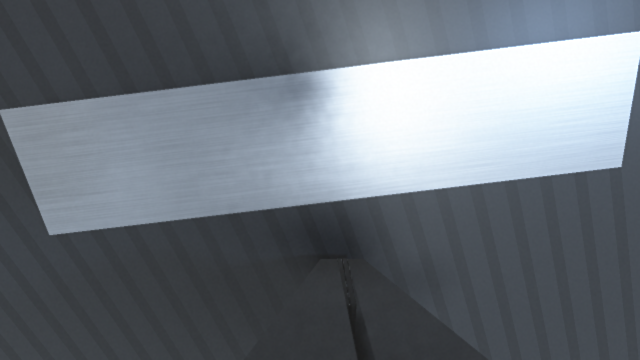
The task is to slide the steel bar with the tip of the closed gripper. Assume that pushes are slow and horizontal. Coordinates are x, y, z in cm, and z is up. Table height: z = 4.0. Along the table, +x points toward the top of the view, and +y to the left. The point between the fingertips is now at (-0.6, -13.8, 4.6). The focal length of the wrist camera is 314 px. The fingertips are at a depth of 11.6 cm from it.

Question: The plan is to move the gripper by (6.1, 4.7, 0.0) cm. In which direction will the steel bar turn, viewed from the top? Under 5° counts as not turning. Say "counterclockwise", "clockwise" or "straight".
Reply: clockwise
